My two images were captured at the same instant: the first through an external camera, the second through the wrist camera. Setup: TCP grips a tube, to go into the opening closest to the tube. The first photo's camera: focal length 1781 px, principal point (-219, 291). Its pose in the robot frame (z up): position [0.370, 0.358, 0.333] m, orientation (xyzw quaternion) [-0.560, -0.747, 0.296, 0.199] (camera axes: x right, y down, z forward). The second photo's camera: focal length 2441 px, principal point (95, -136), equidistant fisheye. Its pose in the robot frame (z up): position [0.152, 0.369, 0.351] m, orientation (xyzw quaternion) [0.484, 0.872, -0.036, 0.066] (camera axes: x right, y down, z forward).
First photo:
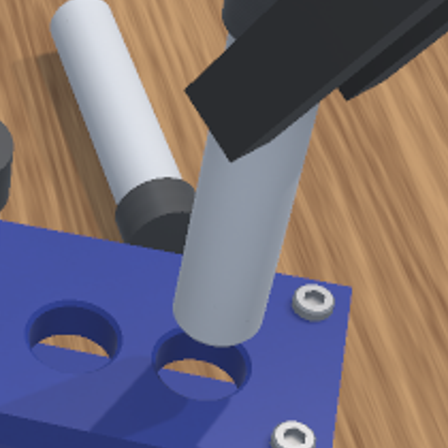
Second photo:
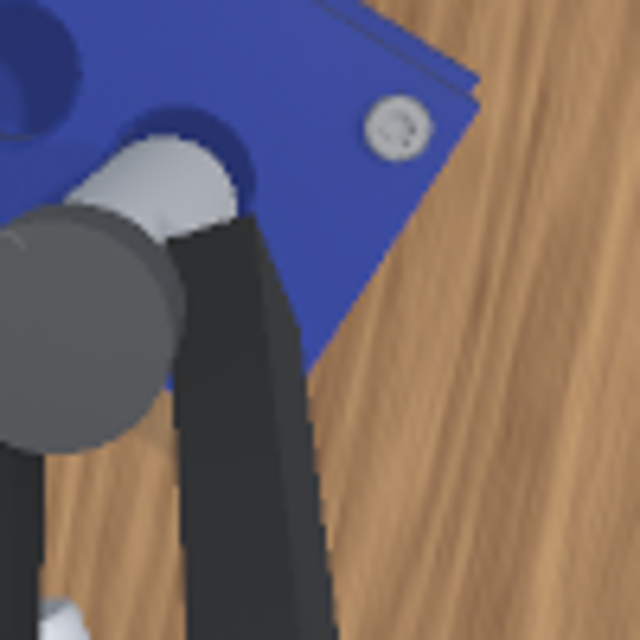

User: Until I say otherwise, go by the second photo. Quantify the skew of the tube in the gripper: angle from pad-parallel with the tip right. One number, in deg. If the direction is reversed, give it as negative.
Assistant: -1

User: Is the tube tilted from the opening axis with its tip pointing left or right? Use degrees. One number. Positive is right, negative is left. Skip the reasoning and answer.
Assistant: -1

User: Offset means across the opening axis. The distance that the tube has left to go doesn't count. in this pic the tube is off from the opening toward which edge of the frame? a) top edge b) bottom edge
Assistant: b

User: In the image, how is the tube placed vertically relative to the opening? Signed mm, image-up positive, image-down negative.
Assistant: -1 mm
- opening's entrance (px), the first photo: (201, 362)
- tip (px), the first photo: (216, 316)
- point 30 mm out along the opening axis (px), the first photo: (232, 222)
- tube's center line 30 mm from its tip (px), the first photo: (251, 165)
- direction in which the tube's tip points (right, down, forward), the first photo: [0.03, 0.67, 0.74]
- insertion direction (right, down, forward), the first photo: [0.03, 0.67, 0.75]
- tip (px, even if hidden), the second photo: (166, 206)
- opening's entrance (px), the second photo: (176, 183)
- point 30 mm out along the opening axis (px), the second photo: (133, 231)
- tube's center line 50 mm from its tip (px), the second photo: (83, 303)
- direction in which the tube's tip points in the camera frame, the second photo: [0.14, 0.01, 0.99]
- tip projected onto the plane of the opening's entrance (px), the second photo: (180, 190)
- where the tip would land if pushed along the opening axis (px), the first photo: (205, 365)
